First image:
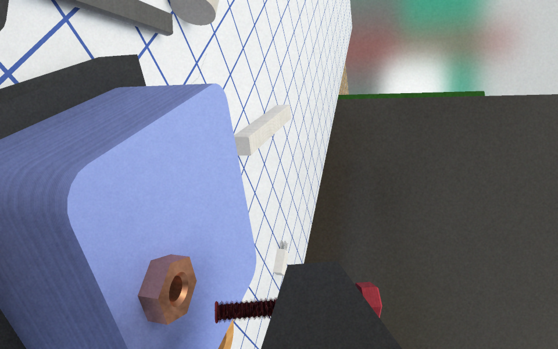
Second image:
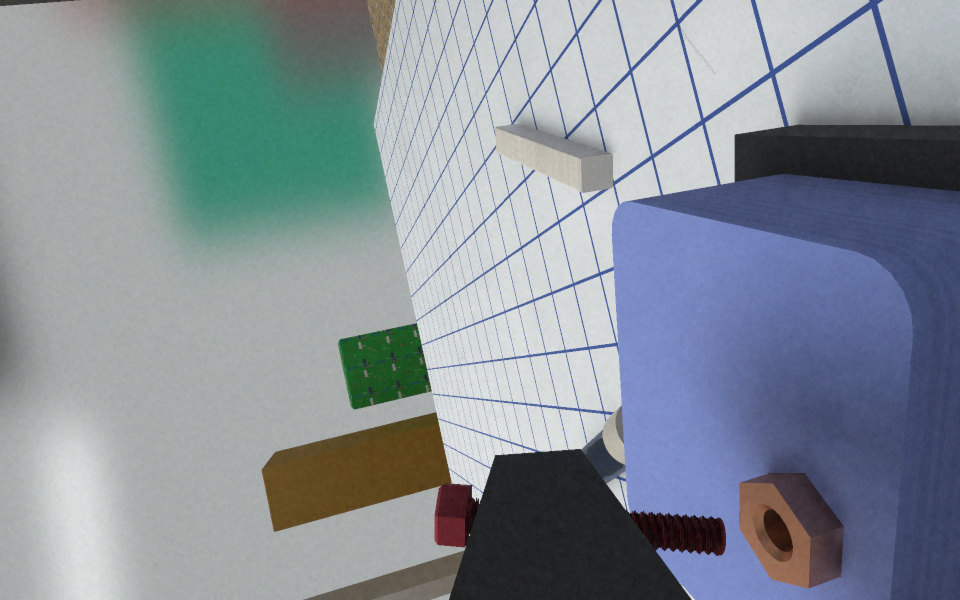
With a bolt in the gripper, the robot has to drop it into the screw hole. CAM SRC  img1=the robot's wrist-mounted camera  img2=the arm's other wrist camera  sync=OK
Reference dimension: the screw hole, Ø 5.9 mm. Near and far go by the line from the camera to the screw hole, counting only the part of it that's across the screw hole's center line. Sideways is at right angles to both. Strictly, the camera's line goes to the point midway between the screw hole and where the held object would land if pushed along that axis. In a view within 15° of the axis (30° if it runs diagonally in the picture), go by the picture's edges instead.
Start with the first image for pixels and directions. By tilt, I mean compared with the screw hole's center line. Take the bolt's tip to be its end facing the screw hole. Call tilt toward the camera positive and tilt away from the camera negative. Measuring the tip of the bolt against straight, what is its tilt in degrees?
+21°

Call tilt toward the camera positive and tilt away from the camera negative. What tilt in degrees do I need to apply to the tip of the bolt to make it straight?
-21°

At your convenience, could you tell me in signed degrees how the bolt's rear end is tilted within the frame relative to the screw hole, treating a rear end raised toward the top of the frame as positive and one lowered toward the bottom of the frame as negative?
+13°

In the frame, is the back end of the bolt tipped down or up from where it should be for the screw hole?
up

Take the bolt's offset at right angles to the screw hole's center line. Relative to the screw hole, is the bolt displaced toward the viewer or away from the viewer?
Away from the viewer

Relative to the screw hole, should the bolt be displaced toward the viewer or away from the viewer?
Toward the viewer

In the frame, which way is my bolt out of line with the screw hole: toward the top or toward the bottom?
bottom

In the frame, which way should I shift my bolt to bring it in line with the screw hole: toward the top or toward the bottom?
top
